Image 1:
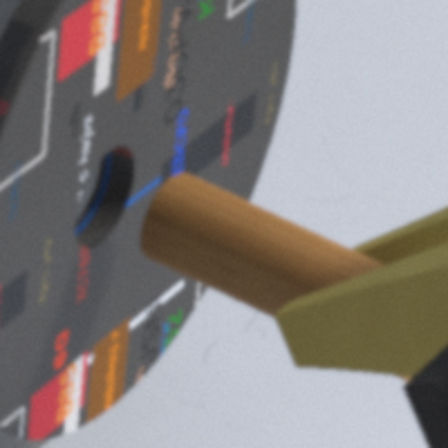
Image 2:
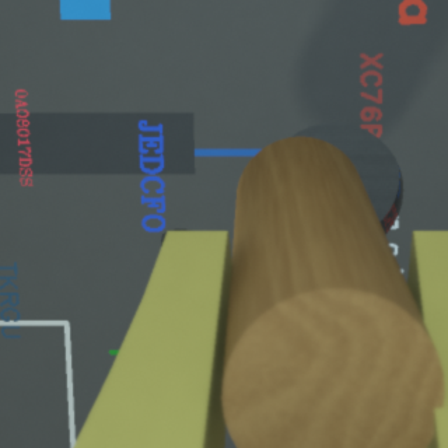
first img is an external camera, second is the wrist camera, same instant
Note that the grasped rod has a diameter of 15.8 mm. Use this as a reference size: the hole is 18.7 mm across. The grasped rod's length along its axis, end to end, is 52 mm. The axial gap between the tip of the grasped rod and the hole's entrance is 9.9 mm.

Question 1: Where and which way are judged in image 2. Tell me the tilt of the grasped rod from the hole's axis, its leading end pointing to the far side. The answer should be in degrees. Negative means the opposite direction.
+1
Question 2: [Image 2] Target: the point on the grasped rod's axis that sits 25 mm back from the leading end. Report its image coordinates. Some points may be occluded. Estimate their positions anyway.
(311, 266)
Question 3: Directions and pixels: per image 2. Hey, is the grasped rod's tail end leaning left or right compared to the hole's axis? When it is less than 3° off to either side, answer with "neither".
Right
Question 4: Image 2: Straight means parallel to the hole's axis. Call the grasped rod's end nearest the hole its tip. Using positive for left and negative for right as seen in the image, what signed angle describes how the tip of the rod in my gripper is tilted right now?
4°
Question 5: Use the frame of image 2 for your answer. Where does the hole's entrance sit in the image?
(333, 190)
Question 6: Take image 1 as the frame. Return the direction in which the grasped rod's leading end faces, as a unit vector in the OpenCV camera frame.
[-0.76, -0.40, 0.52]
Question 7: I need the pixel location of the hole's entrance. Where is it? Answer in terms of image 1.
(105, 197)
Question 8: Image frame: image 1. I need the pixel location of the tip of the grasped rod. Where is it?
(167, 215)
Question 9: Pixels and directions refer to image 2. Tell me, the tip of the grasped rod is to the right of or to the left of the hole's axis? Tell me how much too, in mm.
4.3 mm left
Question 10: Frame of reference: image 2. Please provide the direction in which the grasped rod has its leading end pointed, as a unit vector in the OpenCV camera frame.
[-0.05, -0.16, 0.99]
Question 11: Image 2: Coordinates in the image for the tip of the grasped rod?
(300, 198)
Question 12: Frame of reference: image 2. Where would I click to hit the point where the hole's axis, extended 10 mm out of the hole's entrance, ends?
(335, 212)
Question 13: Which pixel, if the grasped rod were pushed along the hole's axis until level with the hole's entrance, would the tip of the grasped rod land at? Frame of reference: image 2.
(301, 178)
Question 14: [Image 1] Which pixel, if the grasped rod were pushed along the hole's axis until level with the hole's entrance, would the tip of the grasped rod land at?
(117, 195)
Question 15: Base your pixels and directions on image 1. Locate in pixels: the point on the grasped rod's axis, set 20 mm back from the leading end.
(265, 261)
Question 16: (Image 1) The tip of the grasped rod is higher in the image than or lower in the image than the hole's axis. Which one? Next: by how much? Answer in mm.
1.1 mm higher
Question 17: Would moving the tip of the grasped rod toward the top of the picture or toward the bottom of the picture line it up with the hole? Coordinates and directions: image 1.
Down
